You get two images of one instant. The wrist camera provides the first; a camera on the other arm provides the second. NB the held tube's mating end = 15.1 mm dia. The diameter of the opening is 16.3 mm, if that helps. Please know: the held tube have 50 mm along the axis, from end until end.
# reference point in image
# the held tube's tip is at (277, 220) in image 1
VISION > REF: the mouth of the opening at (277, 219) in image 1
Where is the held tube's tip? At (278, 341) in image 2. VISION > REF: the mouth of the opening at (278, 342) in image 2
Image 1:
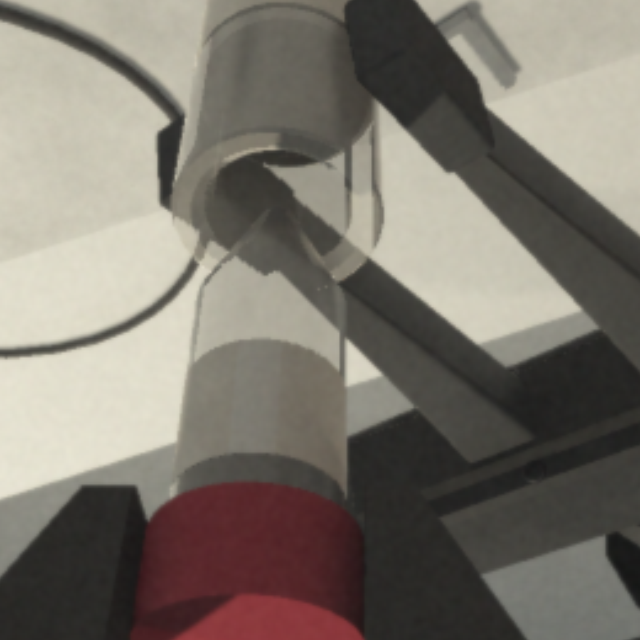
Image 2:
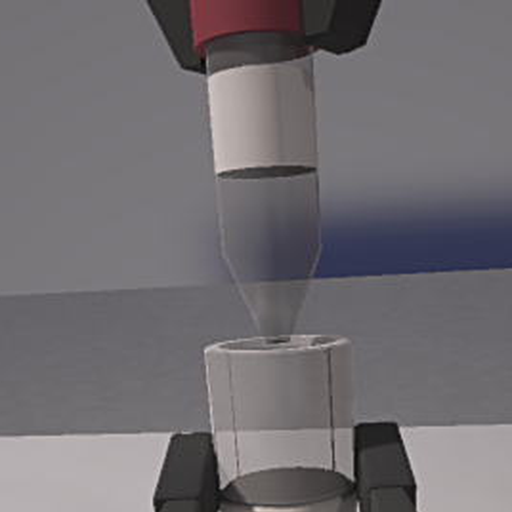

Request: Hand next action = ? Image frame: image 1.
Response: It's lined up and straight, so slide it straight in.
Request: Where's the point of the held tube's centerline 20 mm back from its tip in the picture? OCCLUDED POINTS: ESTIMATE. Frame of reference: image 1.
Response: (268, 356)
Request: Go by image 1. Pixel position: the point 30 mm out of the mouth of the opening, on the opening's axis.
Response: (262, 437)
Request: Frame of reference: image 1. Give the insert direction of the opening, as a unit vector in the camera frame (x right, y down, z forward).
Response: [0.00, -0.79, 0.61]
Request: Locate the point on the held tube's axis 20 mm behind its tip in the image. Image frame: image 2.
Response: (269, 206)
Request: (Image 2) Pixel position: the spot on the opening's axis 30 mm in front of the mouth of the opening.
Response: (264, 134)
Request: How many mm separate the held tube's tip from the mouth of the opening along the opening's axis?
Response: 0.2 mm
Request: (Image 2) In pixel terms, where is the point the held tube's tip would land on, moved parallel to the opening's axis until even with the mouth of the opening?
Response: (278, 342)
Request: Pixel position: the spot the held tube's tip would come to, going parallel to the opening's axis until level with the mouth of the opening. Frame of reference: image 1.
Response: (277, 219)
